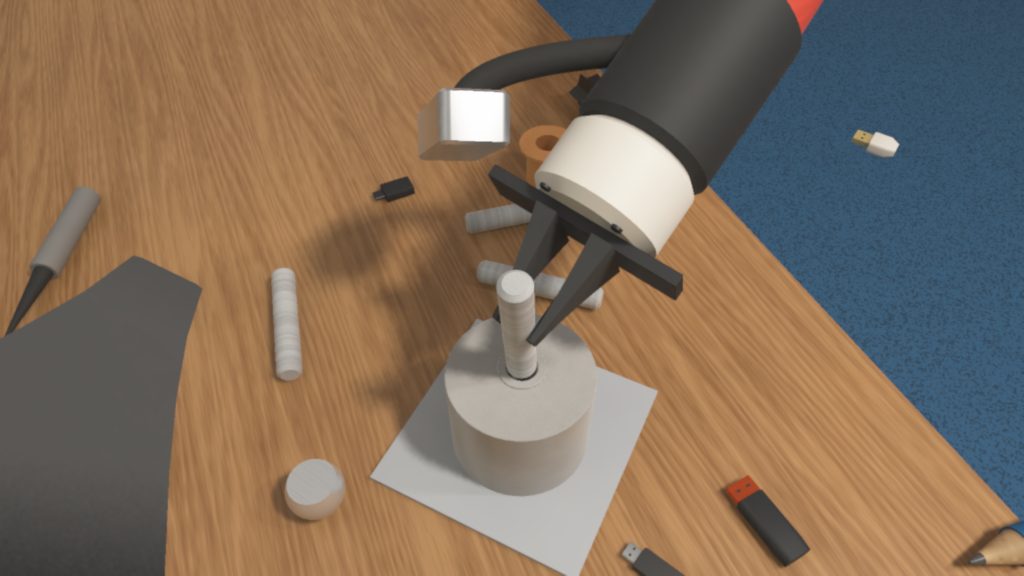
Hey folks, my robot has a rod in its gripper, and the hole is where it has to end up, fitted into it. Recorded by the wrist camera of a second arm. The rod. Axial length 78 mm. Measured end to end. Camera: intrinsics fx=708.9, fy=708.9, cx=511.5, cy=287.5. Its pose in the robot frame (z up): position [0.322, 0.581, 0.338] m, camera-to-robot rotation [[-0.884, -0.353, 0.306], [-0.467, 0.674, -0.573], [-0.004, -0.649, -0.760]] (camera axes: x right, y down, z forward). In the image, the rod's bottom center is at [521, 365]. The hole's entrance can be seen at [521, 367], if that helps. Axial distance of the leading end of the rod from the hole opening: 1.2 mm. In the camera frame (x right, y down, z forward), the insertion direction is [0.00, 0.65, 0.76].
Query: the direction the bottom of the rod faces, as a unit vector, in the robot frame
[0.06, -0.19, -0.98]
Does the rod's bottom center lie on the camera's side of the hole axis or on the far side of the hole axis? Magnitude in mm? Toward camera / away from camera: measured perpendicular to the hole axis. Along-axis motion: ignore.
0 mm
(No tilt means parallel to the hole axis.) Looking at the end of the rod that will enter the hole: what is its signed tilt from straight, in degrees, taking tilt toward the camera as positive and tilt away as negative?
-11°
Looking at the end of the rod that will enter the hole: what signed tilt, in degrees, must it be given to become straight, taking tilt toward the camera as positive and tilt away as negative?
11°
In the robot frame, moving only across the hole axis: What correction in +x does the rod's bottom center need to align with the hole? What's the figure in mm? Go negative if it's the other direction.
0
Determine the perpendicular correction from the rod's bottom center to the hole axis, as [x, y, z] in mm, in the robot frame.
[0.0, -0.1, 0.0]
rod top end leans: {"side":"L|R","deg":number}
{"side":"L","deg":2}
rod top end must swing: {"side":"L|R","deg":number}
{"side":"R","deg":2}
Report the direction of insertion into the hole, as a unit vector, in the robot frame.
[0.00, 0.00, -1.00]
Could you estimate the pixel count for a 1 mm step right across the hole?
2.1
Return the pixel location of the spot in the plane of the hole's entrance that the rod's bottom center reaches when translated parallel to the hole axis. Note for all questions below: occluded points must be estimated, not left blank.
[521, 367]
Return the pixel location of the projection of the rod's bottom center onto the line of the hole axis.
[521, 365]
